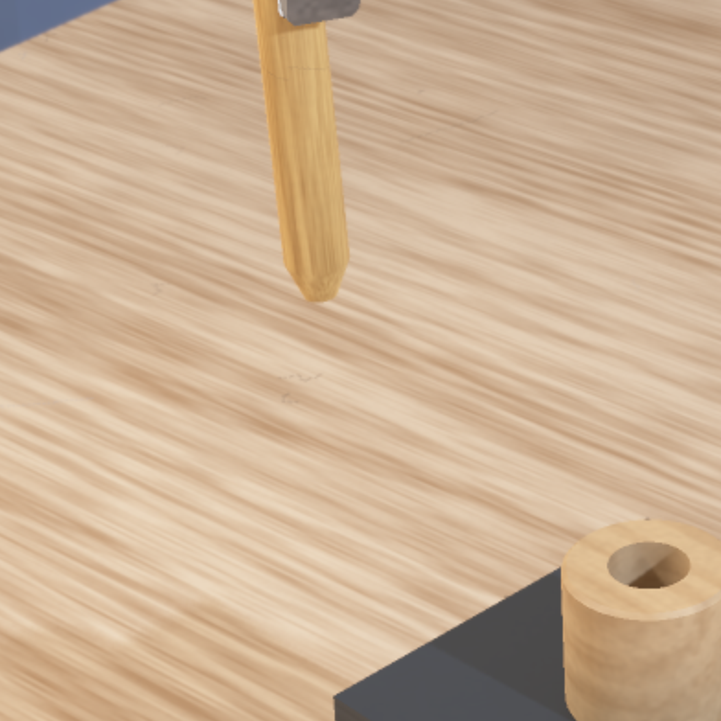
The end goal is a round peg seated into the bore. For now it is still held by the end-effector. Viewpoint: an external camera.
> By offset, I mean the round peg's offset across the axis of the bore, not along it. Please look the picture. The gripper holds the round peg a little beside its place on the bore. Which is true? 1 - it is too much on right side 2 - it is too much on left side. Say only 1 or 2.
2
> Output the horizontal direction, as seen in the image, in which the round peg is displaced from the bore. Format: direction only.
left
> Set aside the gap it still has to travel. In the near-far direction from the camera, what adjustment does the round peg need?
Move it nearer the camera.
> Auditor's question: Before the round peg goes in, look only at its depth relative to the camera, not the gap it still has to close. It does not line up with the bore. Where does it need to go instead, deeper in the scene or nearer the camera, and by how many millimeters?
Nearer the camera, 26.3 mm
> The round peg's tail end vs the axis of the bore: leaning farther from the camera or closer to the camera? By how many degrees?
farther, 2.4°
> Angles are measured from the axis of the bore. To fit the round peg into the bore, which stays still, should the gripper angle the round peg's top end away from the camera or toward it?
Angle the top end 2.4 degrees toward the camera.
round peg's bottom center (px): (320, 295)
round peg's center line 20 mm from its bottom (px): (296, 74)
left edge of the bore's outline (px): (607, 567)
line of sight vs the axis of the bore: 55.8°
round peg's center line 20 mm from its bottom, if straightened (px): (303, 77)
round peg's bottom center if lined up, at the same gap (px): (646, 445)
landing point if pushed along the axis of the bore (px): (329, 406)
